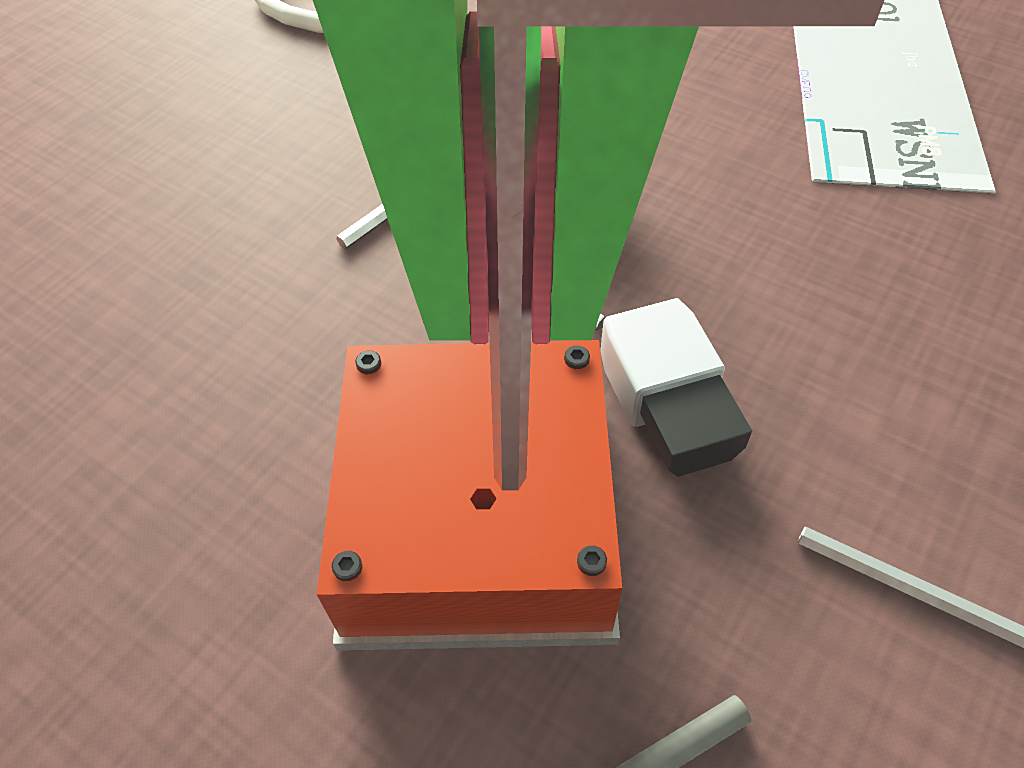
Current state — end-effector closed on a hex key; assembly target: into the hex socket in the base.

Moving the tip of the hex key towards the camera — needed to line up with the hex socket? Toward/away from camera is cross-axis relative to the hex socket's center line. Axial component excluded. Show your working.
Bottom at (510, 478), hex socket at (483, 498)
Gap along the axis ≈ 43.3 mm
Pushed straight in, it lands at (515, 588)
Its miss has a component of 92.0 px towards the camera
Scale that way ≈ 4.61 px/mm
Offset = 92.0 / 4.61 = 20.0 mm
Answer: no
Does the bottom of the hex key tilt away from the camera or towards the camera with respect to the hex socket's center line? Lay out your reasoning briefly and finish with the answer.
If it were straight, the hex key would be seen about 29° from end-on
It's seen about 28° from end-on
Its tail end leans 29 - 28 = 1° towards the camera, so its bottom points away from the camera
Answer: away
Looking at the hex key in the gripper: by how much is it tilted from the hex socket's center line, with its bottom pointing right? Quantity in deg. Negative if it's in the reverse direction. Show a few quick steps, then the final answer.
Bottom at (510, 478)
50 mm back along its center line: (510, 252)
If it were straight, that would be at (499, 243)
The difference has a component of 10.0 px right
At about 9.64 px/mm, that's 10.0 / 9.64 = 1.0 mm
Its tail end leans asin(1.0 / 50) = 1° that way, so its bottom points left
Answer: -1
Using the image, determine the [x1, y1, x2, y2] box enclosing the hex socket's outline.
[470, 488, 495, 509]
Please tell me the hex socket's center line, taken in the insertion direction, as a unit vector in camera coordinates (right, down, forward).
[0.02, 0.58, 0.81]
